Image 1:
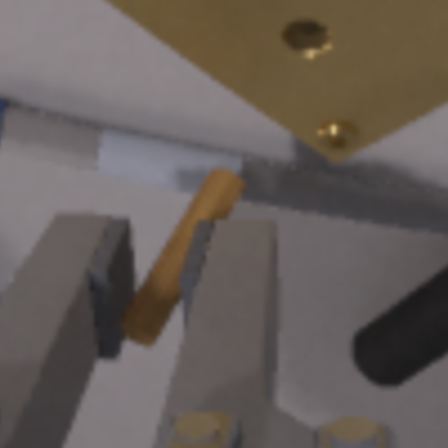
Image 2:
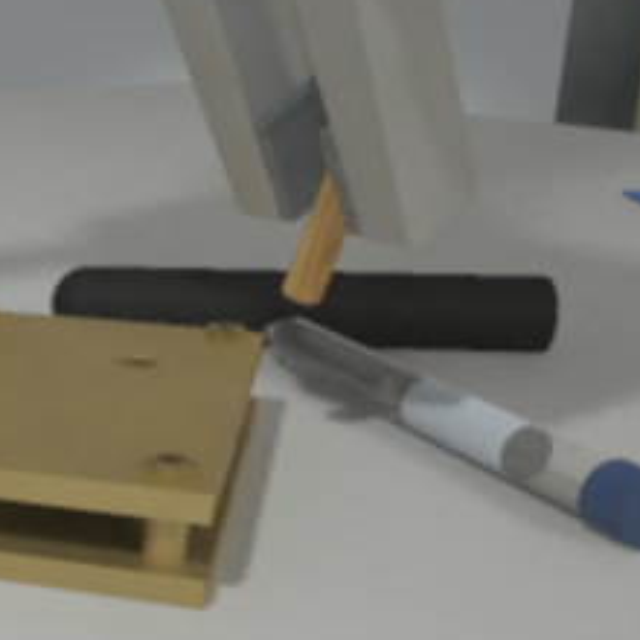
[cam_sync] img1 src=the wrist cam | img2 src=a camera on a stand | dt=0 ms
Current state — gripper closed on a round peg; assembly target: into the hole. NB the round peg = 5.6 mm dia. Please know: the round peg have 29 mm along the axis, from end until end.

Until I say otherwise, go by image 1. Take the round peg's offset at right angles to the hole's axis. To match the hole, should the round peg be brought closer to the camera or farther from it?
Closer

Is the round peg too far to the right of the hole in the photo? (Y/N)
N

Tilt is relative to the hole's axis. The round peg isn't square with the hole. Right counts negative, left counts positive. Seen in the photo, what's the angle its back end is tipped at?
19.8°
